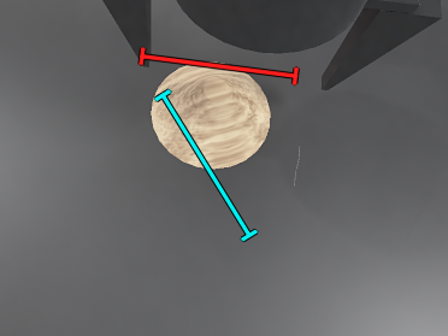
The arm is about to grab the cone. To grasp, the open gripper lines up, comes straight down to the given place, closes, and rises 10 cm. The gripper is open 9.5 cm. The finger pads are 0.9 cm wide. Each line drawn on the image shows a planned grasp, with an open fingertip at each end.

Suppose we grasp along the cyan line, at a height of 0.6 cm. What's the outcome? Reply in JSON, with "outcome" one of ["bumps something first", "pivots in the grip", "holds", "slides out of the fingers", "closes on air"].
{"outcome": "bumps something first"}
